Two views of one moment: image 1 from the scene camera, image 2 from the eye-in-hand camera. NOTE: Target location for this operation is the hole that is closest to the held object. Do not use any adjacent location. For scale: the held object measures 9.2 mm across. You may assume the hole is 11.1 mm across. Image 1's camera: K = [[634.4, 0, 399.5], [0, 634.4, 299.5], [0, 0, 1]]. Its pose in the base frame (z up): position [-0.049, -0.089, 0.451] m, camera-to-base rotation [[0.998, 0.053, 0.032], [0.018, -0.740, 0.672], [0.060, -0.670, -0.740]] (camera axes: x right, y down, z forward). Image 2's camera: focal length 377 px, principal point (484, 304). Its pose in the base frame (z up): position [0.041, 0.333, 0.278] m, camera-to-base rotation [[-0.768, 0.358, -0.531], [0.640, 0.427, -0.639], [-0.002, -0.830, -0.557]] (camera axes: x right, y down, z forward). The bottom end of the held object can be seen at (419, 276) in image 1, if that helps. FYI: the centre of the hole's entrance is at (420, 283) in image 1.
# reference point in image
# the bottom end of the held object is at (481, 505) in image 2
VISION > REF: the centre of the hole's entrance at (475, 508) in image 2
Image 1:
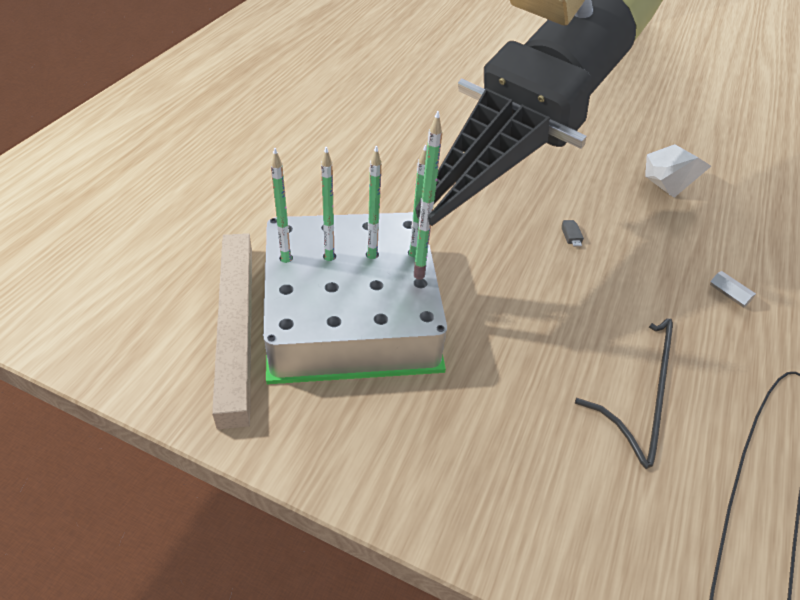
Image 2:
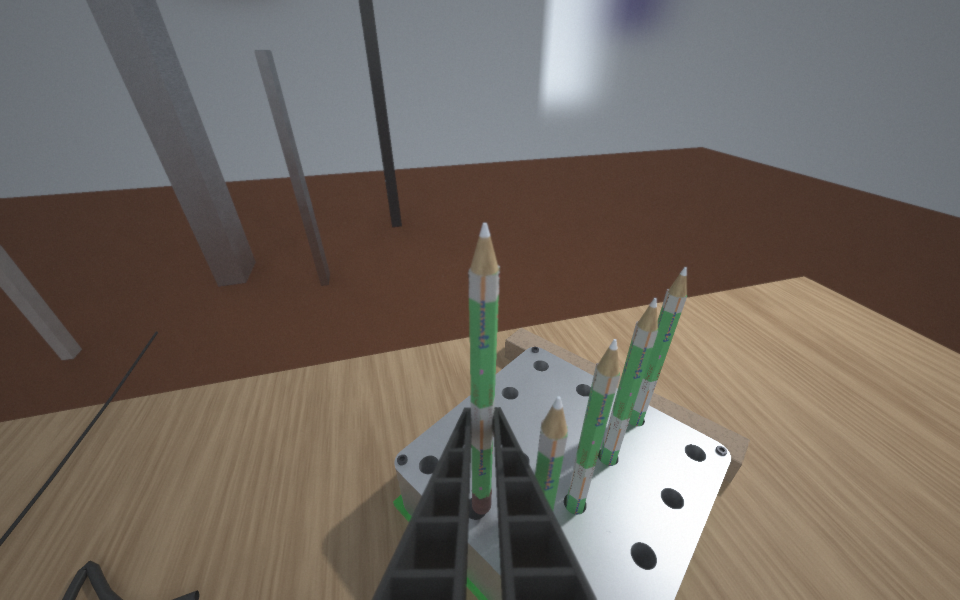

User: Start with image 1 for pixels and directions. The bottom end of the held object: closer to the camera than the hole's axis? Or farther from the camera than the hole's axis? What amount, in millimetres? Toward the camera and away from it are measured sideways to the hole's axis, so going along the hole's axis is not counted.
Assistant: 2.7 mm farther
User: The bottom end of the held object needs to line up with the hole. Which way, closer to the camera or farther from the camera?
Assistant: Closer
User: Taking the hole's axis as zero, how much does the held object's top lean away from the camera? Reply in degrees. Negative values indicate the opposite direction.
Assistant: 1
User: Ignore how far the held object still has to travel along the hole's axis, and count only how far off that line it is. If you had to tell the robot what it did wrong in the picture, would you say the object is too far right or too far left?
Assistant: I'd say it's too far left.
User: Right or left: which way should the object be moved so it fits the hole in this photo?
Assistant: right
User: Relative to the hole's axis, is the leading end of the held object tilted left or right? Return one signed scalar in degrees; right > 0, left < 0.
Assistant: 0
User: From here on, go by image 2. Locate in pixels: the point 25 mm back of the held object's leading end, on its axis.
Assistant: (481, 476)
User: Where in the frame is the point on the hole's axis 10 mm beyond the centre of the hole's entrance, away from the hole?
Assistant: (475, 496)
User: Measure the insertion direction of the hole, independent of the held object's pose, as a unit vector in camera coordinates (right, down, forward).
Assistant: [0.00, 0.83, 0.56]
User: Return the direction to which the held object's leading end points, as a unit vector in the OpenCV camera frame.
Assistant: [-0.01, 0.82, 0.57]
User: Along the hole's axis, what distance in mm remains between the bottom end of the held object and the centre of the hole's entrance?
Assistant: 4.8 mm
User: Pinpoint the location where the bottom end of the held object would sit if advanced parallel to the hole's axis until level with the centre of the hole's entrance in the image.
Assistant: (481, 510)
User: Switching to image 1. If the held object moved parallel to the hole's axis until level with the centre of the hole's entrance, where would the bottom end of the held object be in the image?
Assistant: (418, 280)
